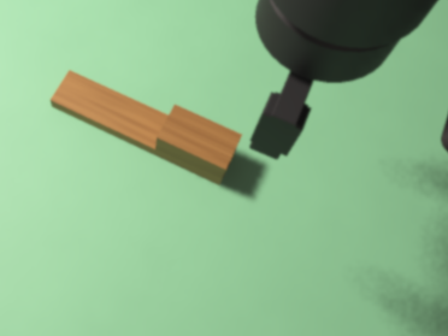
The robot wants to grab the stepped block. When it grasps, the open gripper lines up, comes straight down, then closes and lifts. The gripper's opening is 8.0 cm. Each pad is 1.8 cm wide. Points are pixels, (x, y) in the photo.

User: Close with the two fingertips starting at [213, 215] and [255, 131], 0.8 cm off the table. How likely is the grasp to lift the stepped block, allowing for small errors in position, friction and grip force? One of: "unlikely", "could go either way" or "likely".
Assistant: could go either way
